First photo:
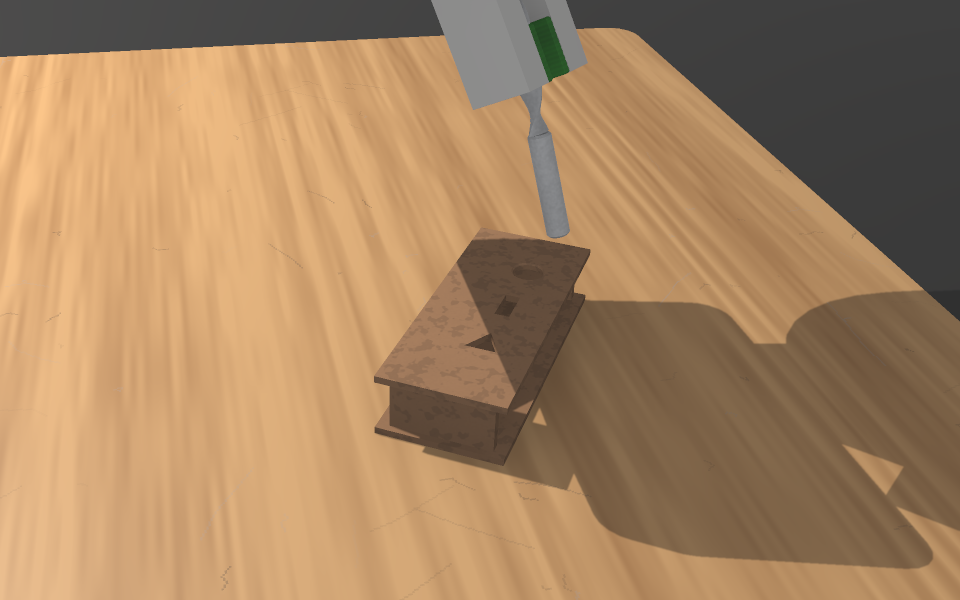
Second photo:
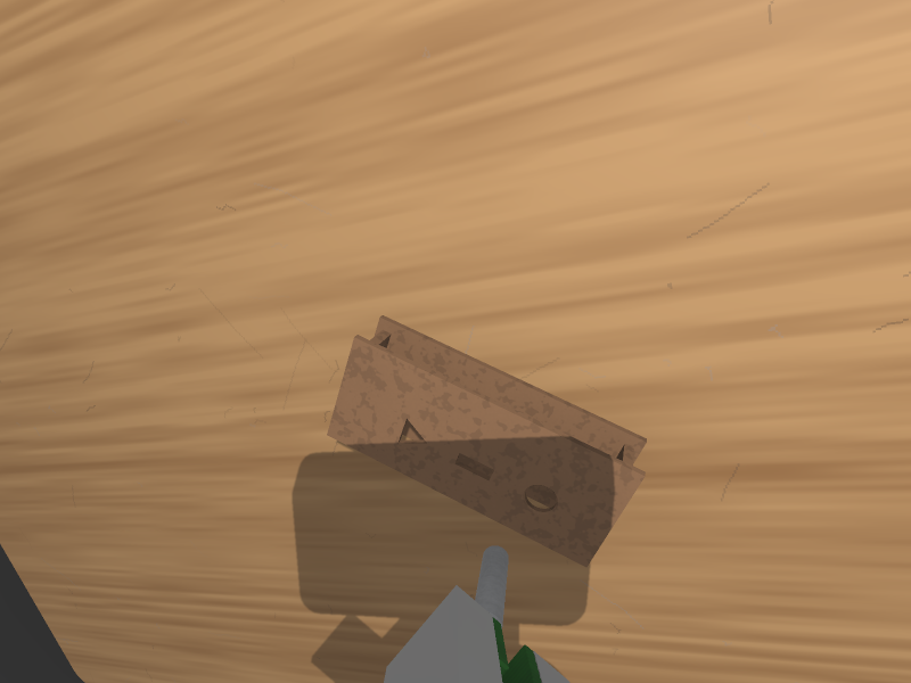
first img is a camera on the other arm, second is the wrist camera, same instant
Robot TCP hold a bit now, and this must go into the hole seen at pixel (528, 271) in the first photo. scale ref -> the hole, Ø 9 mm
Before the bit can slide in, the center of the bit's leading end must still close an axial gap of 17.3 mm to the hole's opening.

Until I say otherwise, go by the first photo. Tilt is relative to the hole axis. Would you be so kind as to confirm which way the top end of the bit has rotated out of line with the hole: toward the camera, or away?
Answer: Away
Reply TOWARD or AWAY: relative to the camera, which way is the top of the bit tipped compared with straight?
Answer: AWAY
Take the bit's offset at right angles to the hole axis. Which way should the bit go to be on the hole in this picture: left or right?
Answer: left
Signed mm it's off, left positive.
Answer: -8.0 mm
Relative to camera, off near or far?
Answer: Near
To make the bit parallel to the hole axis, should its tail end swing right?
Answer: Yes
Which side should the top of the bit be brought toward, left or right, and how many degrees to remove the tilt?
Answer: Right, 15°
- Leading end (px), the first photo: (558, 234)
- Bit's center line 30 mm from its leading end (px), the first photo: (538, 133)
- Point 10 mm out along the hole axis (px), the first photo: (530, 242)
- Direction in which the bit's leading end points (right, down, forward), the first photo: [0.21, 0.90, 0.38]
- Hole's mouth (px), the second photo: (540, 499)
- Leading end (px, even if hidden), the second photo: (495, 556)
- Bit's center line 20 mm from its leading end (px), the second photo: (489, 600)
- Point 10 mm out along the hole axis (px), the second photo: (533, 522)
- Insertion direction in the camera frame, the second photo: [0.31, -0.37, 0.88]
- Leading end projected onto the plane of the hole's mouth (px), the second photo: (511, 514)
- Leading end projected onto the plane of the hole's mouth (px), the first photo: (554, 286)
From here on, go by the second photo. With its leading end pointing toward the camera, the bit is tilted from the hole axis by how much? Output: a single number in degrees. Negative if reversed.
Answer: -16
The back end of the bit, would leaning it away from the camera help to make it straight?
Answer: Yes
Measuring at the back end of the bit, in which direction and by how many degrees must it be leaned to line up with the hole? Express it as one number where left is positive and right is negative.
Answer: +7°
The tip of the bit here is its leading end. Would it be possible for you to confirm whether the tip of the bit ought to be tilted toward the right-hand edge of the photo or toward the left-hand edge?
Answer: It ought to be tilted toward the right-hand edge.
